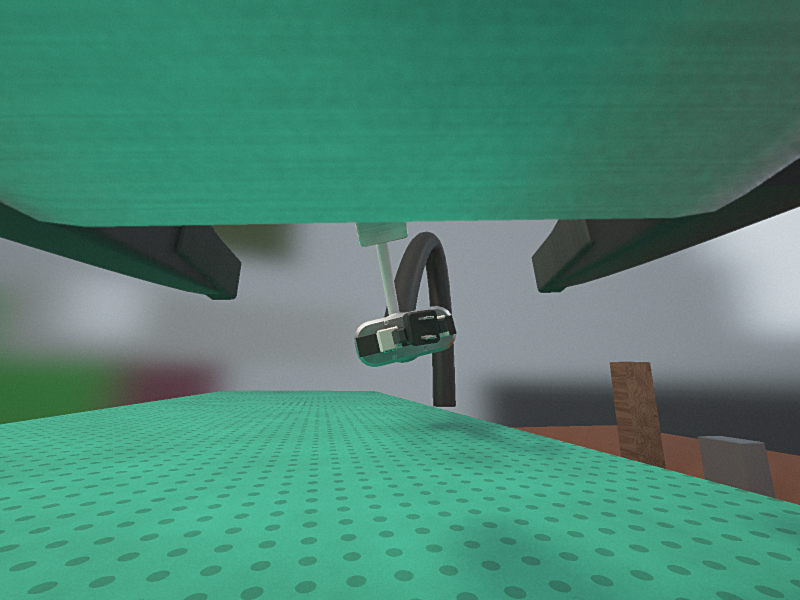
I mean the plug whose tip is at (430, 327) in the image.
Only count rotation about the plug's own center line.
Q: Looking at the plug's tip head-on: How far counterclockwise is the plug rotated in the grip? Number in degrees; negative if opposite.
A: -6

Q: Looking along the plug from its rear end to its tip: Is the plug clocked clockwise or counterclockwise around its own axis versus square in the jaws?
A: Counterclockwise
